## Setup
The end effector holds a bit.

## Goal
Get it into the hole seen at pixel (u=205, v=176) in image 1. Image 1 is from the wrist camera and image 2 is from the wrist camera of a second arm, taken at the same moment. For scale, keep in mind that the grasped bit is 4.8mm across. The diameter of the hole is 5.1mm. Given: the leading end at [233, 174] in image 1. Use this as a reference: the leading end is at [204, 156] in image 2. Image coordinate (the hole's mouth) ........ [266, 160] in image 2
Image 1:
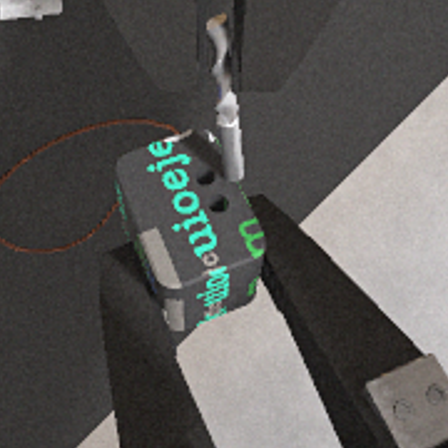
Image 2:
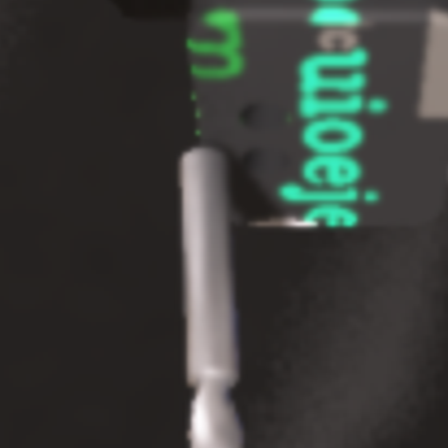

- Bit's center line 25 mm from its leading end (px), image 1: [226, 116]
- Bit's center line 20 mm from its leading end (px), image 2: [211, 334]
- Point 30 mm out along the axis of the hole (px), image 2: [257, 429]
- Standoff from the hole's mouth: 0.0014 m
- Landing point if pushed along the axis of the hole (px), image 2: [204, 145]
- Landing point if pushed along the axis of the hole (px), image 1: [233, 177]
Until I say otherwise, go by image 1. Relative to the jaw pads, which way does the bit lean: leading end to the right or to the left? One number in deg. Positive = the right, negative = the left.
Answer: 5
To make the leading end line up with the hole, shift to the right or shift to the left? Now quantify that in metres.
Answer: Left, 0.0069 m
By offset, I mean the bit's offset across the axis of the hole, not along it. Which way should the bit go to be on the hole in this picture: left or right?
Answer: left
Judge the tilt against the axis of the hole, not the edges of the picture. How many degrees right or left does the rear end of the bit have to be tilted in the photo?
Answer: 6° right.
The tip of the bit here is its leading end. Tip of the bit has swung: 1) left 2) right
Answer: 2
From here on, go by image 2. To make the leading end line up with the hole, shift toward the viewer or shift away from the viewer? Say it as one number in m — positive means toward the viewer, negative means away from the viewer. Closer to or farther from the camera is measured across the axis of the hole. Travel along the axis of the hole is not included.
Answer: -0.0023
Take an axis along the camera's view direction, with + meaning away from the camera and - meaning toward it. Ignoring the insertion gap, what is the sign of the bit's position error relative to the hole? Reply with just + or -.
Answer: -
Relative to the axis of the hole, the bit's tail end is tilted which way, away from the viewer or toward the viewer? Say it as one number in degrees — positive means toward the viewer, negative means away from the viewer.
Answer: -2
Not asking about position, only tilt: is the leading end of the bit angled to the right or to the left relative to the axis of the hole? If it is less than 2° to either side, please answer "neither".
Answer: Left
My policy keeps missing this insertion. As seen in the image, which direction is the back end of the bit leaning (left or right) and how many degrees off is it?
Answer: Right, 5 degrees
